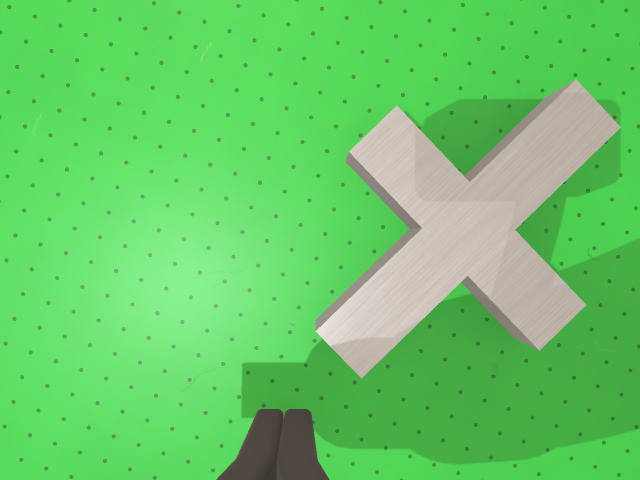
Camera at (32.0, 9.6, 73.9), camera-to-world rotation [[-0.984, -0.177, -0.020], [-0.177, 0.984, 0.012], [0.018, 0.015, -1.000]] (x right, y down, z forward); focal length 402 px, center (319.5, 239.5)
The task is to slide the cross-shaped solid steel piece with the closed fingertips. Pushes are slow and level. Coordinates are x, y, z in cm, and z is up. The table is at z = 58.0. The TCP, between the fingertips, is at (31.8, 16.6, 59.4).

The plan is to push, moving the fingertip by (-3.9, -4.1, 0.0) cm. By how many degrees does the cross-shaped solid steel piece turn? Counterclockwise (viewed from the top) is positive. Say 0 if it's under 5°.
10

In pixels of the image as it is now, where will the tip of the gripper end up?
(410, 335)

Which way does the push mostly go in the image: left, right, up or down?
right

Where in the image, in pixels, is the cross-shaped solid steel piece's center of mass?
(459, 229)
